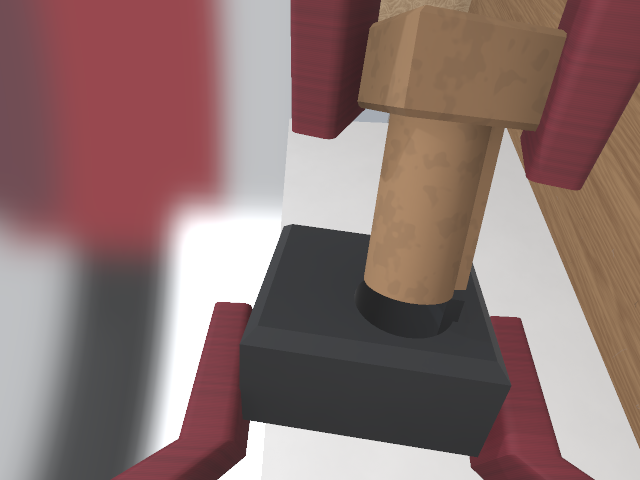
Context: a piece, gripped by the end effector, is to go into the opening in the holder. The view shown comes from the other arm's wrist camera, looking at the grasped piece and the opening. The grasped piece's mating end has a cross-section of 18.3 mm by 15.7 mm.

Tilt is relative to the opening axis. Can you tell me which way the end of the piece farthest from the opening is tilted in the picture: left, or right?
Left
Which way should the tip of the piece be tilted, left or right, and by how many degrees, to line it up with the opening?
Left, 3 degrees
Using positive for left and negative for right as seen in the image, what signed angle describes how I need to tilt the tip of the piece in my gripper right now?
3°
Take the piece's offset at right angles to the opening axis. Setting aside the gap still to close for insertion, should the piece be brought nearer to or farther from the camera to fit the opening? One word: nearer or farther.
nearer
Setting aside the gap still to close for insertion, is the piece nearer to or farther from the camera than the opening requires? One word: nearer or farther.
farther
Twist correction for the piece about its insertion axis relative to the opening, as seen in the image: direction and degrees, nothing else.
clockwise 18°
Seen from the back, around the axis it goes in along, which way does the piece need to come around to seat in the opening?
Clockwise
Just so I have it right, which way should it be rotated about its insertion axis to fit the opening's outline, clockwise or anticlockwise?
Clockwise
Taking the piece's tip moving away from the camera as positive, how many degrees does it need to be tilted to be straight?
13°
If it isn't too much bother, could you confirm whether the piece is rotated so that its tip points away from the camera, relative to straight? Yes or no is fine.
No
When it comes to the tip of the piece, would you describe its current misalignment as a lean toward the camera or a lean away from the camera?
Toward
